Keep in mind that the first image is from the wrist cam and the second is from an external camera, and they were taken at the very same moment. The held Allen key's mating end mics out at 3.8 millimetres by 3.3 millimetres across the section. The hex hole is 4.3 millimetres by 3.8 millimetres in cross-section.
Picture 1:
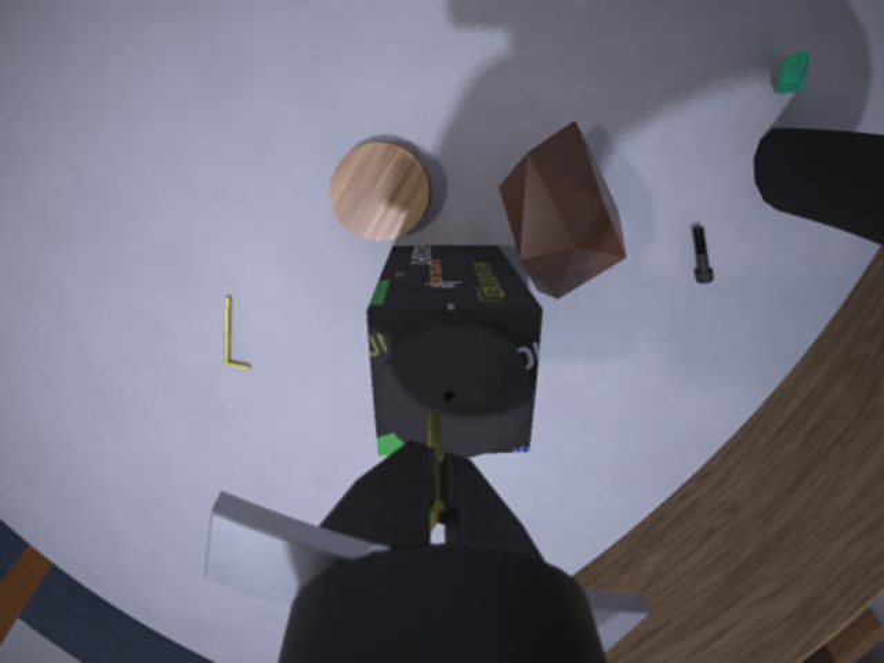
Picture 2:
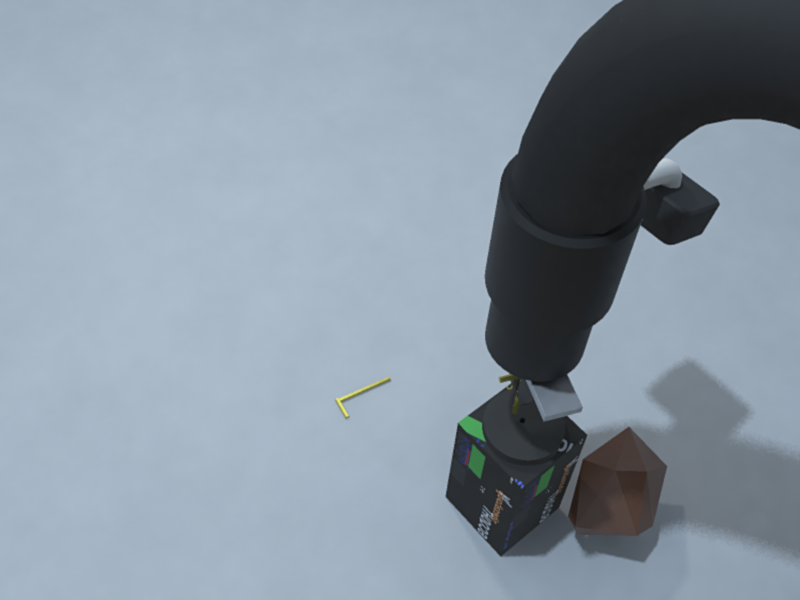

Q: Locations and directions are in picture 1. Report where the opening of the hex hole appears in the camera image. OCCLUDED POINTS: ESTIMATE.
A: (449, 397)
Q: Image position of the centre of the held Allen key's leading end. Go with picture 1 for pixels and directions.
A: (434, 414)
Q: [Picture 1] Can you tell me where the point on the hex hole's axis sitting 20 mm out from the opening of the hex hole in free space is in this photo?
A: (452, 429)
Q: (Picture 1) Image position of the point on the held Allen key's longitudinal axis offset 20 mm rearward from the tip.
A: (434, 450)
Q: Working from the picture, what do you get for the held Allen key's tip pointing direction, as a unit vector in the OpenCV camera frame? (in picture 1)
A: [-0.03, -0.37, 0.93]
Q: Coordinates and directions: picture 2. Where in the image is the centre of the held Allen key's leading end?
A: (514, 412)
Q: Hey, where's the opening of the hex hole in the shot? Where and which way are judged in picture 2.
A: (522, 420)
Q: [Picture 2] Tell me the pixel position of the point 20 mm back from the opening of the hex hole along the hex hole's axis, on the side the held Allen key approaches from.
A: (527, 404)
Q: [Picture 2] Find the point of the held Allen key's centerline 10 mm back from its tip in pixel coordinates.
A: (516, 404)
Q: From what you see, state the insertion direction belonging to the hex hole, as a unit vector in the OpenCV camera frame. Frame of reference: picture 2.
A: [-0.04, 0.59, 0.81]
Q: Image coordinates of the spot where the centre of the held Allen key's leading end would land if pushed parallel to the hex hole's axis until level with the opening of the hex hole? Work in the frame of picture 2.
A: (513, 417)
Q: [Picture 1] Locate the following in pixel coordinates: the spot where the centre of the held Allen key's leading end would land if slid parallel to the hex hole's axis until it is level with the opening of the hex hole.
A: (433, 405)
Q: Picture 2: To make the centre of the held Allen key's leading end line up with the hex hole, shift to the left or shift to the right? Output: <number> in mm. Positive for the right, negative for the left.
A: 6.3
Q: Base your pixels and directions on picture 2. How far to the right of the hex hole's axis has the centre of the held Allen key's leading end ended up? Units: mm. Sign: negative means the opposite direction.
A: -6.3
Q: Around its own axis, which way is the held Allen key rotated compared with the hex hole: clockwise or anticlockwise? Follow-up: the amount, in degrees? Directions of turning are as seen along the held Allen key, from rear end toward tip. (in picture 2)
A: Can't tell exactly from this view: somewhere between 36.0° clockwise and 3.0° clockwise. I'd look again from closer, or from another side.
